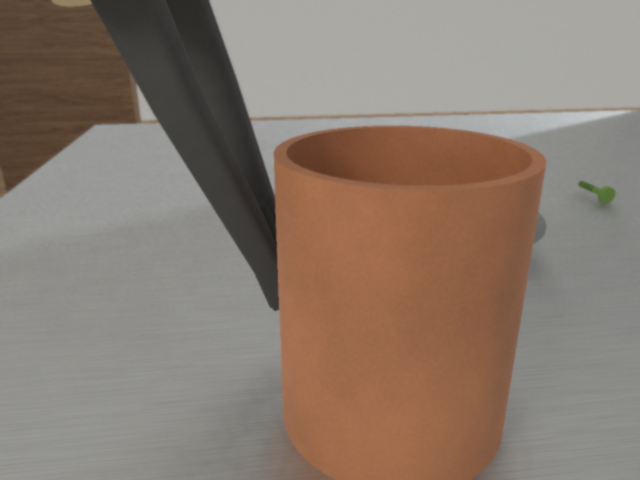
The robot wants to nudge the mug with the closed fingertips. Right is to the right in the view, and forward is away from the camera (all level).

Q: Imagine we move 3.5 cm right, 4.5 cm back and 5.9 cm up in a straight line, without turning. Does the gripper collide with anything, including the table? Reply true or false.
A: true
